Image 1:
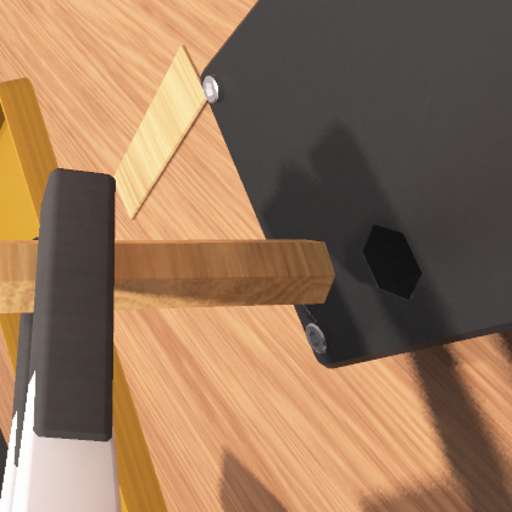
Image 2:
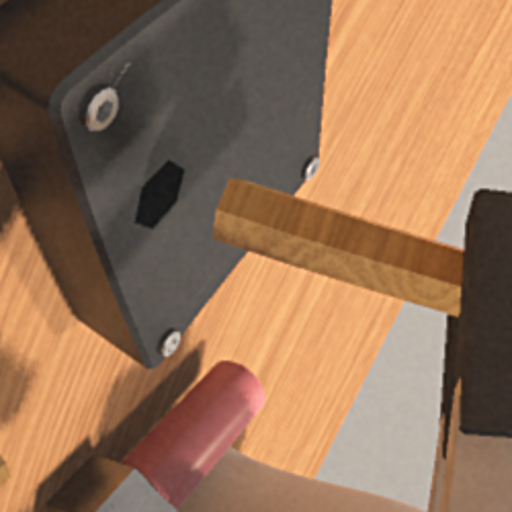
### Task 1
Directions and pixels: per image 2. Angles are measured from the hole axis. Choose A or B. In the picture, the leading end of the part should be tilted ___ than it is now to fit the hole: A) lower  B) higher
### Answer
B

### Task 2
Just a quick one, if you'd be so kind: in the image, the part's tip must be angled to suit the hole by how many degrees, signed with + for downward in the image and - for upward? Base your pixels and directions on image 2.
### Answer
-11.5°

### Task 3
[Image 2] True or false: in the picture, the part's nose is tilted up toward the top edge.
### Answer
False

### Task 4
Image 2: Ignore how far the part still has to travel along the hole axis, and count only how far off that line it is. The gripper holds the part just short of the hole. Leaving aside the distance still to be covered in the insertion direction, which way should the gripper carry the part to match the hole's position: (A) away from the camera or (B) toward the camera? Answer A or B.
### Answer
A

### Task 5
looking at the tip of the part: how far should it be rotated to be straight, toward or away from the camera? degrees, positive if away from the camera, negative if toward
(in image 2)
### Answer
+9.4°

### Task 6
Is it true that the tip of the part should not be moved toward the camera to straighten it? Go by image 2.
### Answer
Yes

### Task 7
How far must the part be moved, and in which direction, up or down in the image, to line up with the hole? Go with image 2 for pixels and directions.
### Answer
3.1 mm down

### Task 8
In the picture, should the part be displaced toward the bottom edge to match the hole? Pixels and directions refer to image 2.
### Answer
Yes
